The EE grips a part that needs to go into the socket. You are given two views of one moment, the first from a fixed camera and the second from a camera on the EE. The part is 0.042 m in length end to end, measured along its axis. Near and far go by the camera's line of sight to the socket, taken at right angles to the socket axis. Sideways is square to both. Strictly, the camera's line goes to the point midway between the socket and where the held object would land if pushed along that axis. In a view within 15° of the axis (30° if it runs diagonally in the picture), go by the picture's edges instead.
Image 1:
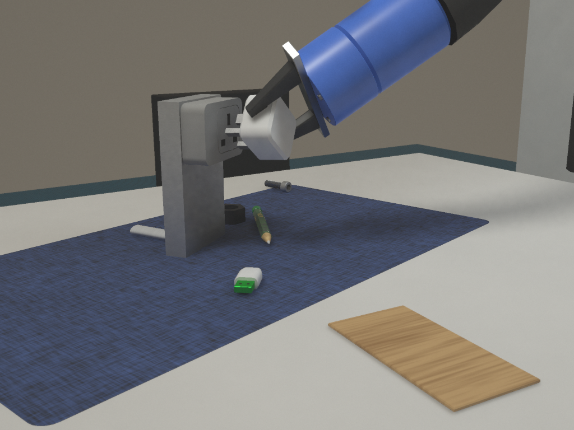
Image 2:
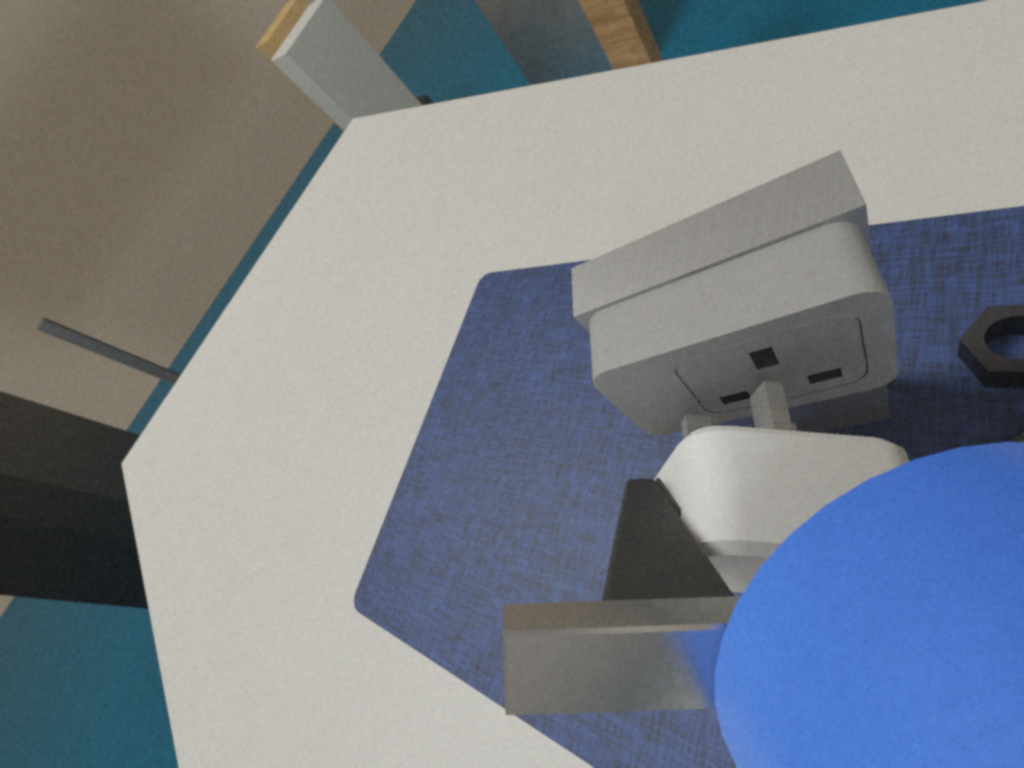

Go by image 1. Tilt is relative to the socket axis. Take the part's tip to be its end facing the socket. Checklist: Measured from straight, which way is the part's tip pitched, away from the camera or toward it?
The tip is pitched 2.6° away from the camera.
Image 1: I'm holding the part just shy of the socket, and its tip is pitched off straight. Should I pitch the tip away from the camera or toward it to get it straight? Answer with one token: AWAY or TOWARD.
TOWARD
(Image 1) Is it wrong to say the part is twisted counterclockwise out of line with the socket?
Yes
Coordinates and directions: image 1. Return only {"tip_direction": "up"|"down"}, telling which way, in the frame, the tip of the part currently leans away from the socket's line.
{"tip_direction": "down"}
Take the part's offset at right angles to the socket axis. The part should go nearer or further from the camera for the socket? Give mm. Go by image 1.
Further, 5.9 mm.
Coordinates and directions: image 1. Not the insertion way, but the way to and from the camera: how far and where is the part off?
5.9 mm too close to the camera
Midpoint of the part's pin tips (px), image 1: (235, 128)
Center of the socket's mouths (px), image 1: (228, 128)
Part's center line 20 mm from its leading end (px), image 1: (258, 128)
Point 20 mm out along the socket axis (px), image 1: (251, 129)
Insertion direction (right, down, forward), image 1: [-0.94, -0.09, 0.34]
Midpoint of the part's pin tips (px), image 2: (751, 403)
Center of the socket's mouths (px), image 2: (770, 371)
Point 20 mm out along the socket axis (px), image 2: (790, 444)
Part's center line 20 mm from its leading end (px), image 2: (765, 479)
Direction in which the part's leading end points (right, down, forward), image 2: [0.09, -0.85, 0.51]
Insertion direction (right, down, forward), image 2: [0.03, -0.87, 0.50]
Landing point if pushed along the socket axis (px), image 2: (745, 375)
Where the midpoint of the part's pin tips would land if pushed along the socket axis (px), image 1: (225, 127)
